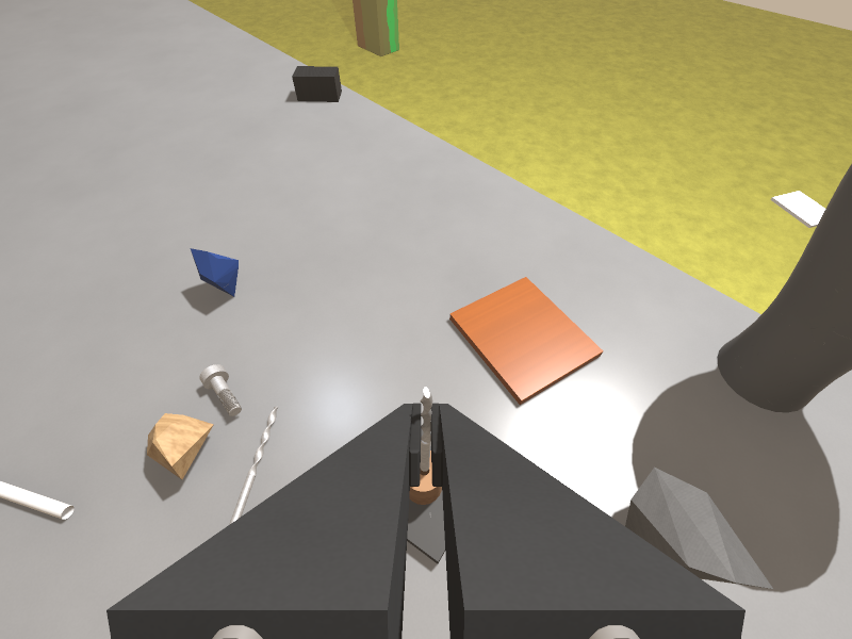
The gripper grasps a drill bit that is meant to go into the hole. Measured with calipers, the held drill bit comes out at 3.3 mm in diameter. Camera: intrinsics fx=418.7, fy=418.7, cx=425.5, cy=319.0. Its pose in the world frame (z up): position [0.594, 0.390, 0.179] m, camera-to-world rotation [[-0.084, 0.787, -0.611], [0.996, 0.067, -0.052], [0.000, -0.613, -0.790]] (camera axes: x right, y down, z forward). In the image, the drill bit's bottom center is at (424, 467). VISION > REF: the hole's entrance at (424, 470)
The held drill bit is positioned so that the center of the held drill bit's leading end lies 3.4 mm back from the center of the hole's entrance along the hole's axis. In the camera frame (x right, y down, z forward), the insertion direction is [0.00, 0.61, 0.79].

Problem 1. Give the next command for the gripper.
It's lined up and straight, so guide it straight in.

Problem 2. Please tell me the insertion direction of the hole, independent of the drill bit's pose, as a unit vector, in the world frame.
[0.00, 0.00, -1.00]

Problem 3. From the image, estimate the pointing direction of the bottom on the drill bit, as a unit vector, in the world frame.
[0.00, -0.01, -1.00]

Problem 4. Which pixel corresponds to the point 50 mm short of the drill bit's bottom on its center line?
(426, 403)

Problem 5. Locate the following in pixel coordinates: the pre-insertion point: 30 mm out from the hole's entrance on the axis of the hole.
(423, 438)

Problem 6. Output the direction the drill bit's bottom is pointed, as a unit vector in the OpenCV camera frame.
[-0.01, 0.61, 0.79]

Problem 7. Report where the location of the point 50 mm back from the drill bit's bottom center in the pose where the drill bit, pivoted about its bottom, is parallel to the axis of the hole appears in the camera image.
(424, 404)

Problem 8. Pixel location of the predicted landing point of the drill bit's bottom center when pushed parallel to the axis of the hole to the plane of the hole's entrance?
(424, 470)

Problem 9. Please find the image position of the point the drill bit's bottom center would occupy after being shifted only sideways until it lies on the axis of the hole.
(424, 467)
